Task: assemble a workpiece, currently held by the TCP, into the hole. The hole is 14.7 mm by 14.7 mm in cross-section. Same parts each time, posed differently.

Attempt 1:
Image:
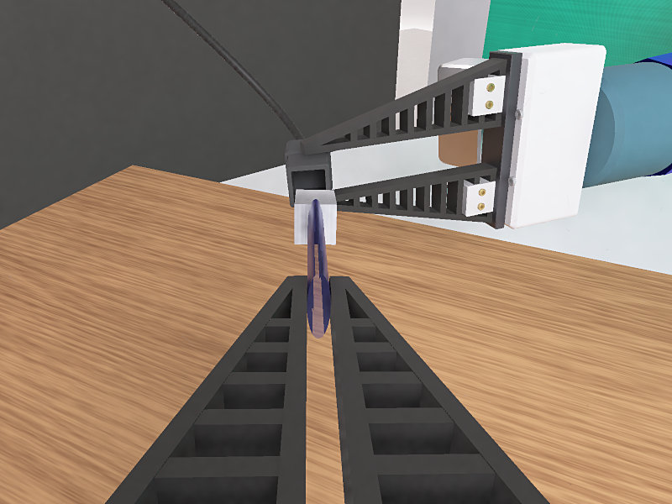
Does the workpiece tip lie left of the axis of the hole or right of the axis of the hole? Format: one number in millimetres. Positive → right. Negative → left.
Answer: +2.0

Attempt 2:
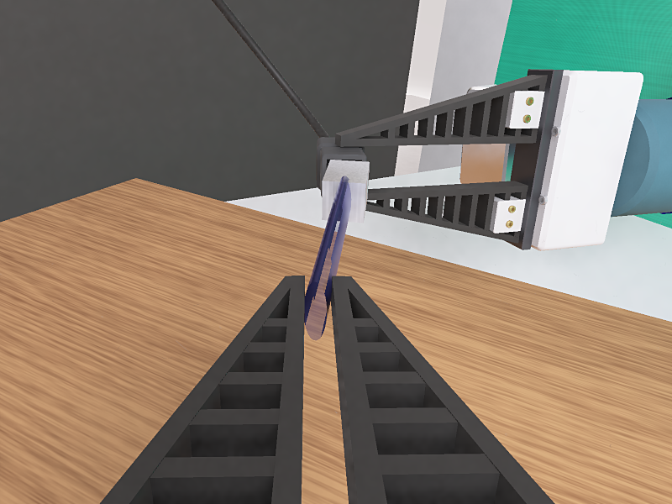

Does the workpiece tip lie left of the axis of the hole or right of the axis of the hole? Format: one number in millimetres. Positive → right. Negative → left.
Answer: +0.7
